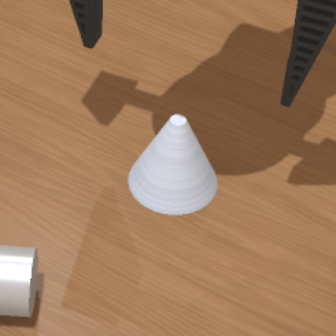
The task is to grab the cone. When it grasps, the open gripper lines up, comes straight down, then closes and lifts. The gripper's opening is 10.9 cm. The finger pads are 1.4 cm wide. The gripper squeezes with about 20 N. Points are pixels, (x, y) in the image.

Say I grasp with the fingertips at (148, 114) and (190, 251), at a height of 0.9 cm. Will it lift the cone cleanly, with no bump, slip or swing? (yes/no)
yes
